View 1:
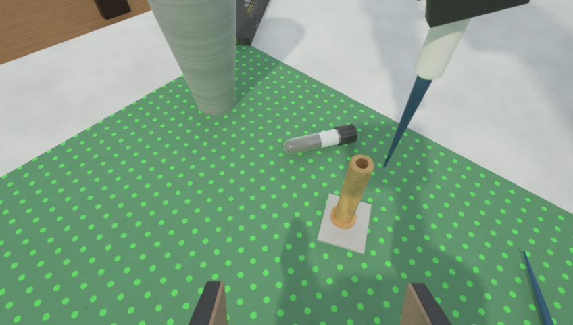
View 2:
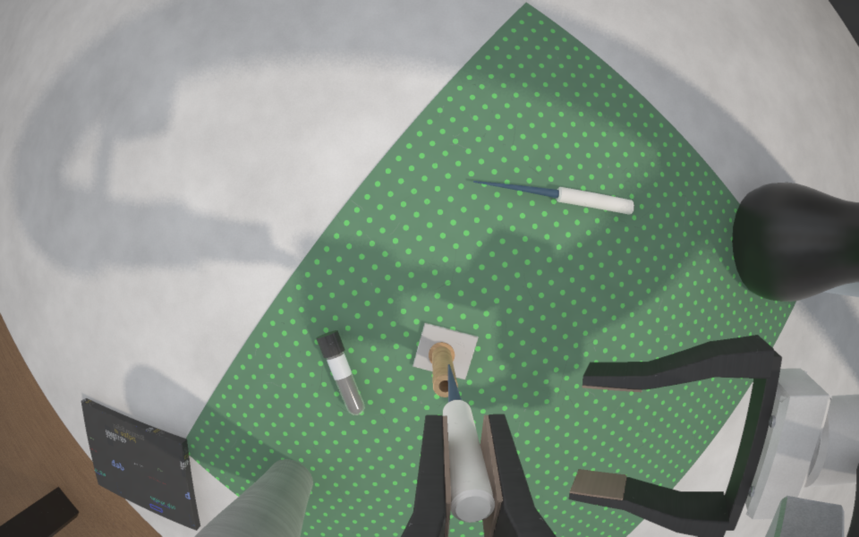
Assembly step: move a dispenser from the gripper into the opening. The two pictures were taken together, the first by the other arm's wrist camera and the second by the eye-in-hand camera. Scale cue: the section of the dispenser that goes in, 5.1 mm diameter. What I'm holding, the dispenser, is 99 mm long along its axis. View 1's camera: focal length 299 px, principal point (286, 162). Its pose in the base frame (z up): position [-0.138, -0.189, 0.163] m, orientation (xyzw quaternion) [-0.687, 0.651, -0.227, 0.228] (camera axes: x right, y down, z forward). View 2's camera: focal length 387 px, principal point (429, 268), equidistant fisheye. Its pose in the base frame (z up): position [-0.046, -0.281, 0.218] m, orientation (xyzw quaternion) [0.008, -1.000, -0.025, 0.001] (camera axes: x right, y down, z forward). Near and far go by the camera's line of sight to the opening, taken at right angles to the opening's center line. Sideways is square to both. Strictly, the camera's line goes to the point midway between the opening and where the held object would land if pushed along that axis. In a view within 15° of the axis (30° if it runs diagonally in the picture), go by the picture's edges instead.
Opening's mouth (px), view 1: (362, 163)
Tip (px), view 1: (384, 166)
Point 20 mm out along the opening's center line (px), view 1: (372, 133)
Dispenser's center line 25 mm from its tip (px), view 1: (402, 127)
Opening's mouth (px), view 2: (445, 386)
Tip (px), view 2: (448, 365)
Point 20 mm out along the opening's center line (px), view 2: (447, 403)
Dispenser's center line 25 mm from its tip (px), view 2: (452, 385)
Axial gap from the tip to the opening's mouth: 0.1 mm
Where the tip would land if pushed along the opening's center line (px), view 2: (448, 365)
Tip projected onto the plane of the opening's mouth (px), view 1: (384, 166)
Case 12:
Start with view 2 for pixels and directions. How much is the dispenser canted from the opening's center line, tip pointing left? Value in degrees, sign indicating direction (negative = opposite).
0
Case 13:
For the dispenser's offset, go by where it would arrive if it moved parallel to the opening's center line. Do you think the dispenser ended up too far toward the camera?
Yes
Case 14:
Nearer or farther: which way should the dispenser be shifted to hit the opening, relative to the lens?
Farther
